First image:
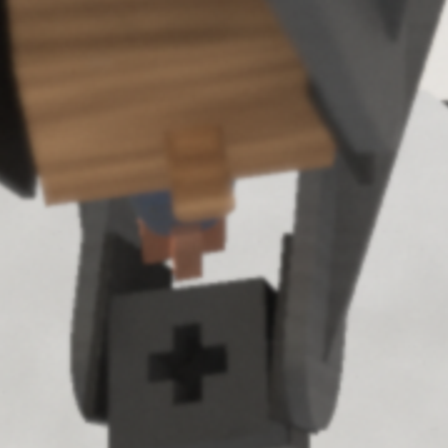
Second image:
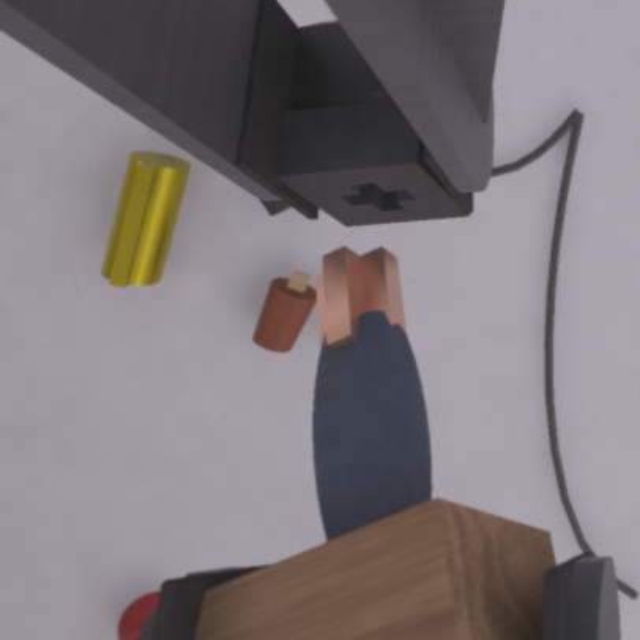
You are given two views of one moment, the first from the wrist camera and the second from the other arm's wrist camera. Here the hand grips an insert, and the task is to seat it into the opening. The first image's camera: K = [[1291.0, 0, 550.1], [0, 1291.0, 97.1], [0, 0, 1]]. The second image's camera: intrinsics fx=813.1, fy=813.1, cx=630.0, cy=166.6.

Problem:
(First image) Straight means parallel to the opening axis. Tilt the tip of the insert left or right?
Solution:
Right
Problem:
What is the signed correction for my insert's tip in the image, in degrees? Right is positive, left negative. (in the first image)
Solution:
14.6°
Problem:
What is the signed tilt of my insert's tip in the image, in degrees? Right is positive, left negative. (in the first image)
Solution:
-14.6°
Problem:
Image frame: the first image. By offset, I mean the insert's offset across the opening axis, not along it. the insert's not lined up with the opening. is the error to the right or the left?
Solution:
to the right
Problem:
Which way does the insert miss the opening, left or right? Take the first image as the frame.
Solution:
right
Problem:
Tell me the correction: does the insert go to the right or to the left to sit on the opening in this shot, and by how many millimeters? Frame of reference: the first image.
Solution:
To the left, 2 millimeters
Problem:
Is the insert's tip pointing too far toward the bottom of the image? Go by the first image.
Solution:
Yes
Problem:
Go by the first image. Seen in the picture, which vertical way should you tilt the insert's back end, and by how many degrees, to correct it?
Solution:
Down, 11.4°
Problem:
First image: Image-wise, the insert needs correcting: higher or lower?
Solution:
Lower
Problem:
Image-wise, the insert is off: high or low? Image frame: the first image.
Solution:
High
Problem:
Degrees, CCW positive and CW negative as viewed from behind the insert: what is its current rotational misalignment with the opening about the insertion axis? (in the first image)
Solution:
8.7°
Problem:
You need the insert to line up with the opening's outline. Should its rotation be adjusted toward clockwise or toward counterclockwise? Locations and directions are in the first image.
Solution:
It should be adjusted toward clockwise.
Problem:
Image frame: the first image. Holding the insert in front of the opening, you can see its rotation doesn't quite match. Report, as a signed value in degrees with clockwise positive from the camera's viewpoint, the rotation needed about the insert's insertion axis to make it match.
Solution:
+8.7 degrees
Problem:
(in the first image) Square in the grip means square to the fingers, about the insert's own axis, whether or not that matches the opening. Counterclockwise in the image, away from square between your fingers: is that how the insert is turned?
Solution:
Yes
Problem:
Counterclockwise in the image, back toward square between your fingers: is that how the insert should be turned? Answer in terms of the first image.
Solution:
No
